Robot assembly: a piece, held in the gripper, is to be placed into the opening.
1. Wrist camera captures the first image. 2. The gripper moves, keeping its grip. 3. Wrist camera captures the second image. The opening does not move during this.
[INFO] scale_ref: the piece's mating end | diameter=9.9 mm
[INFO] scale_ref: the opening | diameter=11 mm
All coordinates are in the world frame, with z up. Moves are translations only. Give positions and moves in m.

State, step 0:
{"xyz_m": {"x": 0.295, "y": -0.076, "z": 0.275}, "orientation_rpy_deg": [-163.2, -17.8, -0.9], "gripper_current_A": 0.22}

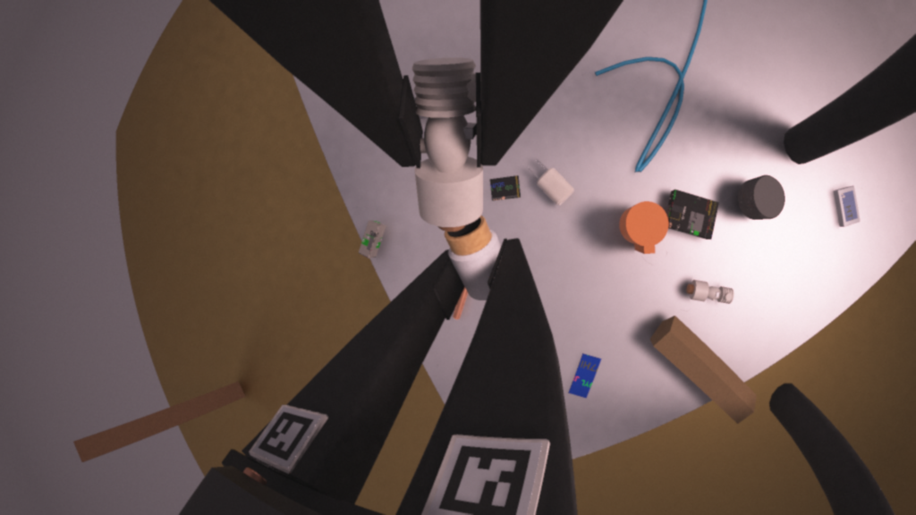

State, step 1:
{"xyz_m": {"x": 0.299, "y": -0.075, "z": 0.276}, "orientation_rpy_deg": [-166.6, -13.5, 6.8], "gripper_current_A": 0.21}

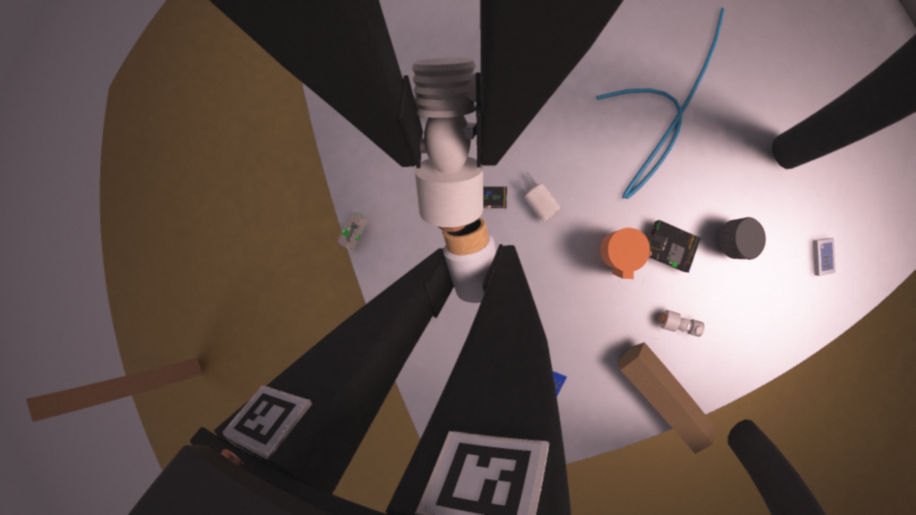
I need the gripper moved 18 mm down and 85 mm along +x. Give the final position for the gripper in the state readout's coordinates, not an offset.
{"x": 0.384, "y": -0.075, "z": 0.258}

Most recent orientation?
[-166.6, -13.5, 6.8]
